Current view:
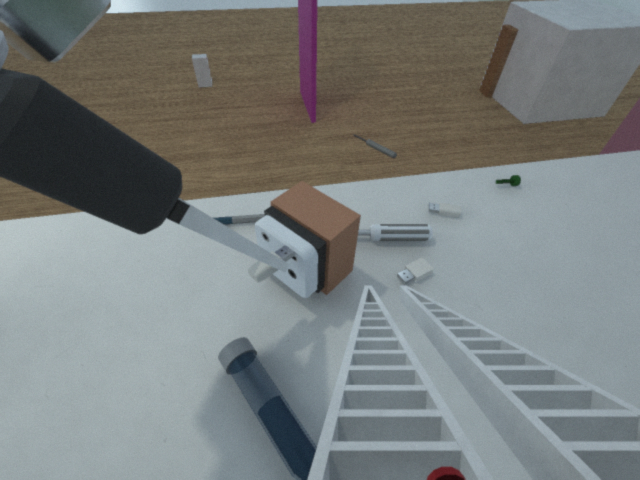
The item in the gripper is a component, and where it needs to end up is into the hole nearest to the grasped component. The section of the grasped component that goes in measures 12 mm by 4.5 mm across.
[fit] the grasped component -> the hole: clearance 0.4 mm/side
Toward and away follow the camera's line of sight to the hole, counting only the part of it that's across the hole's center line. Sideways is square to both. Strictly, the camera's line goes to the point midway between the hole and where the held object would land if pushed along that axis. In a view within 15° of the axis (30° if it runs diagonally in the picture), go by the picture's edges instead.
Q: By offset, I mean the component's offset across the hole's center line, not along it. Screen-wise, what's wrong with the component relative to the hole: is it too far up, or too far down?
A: It's too far up on the screen.

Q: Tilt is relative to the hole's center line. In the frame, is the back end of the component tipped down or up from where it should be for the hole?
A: up

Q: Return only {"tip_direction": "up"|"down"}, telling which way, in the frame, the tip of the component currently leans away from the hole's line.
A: {"tip_direction": "down"}

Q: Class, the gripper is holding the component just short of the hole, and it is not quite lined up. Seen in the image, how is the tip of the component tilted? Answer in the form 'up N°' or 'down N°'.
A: down 3°

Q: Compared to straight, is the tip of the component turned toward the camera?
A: Yes

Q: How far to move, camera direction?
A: 6.9 mm away from the camera.

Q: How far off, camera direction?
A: 6.9 mm too close to the camera.

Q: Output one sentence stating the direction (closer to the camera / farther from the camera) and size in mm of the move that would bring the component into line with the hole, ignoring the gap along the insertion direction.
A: Move it 6.9 mm farther from the camera.
